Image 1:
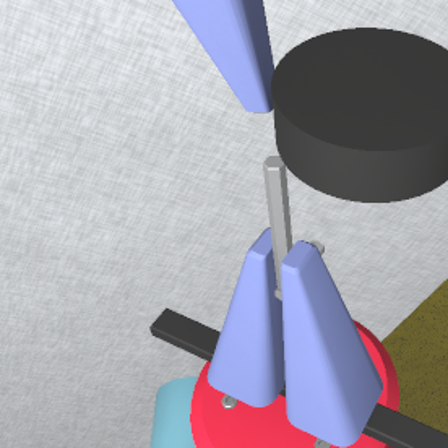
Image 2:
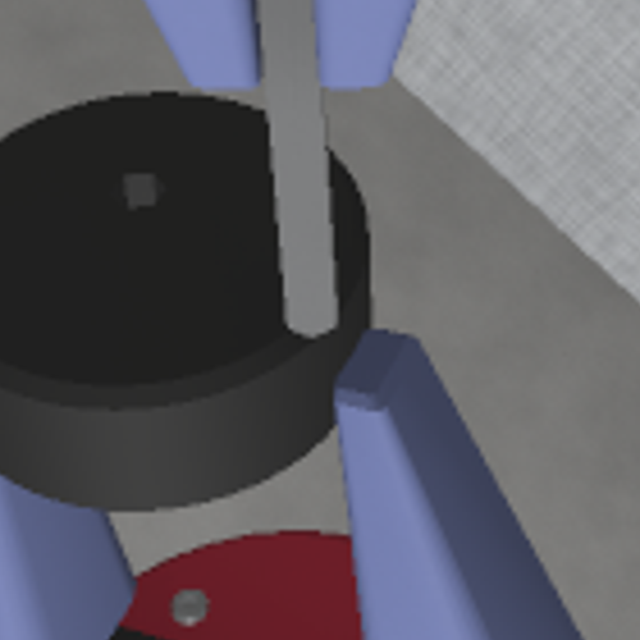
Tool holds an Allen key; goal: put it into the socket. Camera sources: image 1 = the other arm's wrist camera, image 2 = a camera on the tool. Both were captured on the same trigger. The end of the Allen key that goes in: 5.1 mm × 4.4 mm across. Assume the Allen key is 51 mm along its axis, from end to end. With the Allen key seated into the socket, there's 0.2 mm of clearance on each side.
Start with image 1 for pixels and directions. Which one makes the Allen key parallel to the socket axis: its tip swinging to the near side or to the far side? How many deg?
0°

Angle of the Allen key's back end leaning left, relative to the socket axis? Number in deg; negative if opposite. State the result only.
-1

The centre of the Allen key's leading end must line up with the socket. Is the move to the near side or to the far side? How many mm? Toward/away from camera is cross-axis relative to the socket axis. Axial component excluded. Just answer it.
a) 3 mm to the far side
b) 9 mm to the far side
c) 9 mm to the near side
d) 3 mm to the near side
b

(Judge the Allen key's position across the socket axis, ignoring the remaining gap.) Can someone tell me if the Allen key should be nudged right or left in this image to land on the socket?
It should be nudged right.

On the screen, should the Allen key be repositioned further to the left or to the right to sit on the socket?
It should be repositioned further to the right.

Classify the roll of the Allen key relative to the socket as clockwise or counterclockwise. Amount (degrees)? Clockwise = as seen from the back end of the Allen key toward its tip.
Counterclockwise, 23°

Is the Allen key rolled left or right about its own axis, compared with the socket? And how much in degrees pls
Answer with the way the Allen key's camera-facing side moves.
Left, 23°

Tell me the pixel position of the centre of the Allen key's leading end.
[273, 161]

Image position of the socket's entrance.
[385, 126]

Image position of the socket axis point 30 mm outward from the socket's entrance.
[379, 211]

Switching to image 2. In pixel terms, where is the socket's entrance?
[138, 190]

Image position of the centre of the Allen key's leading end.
[312, 319]

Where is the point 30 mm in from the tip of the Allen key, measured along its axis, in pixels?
[292, 52]

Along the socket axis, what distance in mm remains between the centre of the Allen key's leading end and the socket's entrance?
3 mm

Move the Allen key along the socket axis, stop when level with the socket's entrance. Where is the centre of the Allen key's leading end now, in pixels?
[314, 339]

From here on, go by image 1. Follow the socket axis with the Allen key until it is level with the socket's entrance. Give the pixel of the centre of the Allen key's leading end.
[273, 153]
